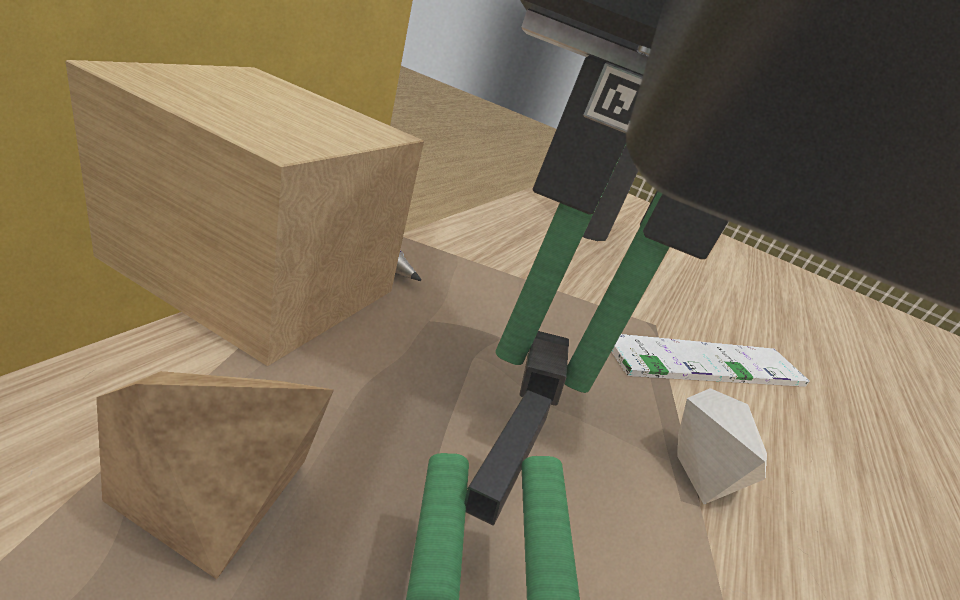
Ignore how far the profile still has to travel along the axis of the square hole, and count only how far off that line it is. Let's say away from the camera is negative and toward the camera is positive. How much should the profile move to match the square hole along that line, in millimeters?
+1.8 mm
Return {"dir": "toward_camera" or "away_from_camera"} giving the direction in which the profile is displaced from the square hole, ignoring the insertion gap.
{"dir": "away_from_camera"}
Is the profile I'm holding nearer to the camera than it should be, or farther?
It's farther than it should be.
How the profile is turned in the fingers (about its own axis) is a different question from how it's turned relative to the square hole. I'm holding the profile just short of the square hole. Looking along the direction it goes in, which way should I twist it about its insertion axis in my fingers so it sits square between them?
Counterclockwise
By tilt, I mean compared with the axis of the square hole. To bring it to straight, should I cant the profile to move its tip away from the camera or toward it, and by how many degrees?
Tip toward the camera, 4.0°
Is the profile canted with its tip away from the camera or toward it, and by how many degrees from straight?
Tip away from the camera, 4.0°
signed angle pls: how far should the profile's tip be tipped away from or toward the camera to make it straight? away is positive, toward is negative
-4.0°
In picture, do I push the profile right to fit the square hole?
Yes
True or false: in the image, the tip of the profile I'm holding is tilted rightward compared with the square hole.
True
